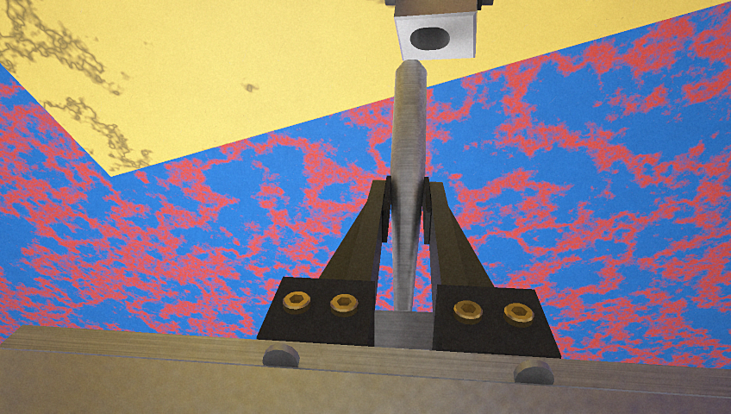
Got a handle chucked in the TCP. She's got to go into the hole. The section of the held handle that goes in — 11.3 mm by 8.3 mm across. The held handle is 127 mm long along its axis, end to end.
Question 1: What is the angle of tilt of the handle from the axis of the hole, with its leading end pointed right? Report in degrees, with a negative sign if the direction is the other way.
-3
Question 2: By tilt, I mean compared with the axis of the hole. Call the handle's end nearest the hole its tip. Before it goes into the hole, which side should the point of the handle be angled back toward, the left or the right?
It should be angled back toward the right.
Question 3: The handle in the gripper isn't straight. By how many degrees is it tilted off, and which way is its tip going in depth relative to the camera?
3°, tip away from the camera
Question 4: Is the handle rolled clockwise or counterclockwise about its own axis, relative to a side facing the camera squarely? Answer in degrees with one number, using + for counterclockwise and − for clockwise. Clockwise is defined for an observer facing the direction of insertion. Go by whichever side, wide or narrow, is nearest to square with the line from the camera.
5
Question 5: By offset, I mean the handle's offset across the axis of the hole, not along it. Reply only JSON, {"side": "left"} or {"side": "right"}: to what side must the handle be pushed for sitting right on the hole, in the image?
{"side": "right"}
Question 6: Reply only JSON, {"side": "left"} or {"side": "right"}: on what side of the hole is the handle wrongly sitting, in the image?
{"side": "left"}
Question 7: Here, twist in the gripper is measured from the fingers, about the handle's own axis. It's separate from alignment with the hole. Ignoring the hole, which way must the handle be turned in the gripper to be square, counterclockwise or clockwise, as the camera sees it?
It must be turned clockwise in the gripper.
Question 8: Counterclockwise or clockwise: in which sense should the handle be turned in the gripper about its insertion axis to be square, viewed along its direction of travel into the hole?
Clockwise
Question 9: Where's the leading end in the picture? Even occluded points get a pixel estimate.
[411, 64]
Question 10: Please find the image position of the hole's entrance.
[429, 39]
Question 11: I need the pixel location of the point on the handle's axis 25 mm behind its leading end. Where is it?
[409, 121]
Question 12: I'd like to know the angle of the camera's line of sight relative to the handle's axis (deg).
48
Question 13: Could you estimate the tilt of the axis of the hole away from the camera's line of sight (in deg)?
48
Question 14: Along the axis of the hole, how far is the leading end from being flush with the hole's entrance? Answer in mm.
11 mm
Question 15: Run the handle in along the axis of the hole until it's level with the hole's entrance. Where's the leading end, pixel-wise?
[413, 39]
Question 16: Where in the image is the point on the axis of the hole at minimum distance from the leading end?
[427, 63]
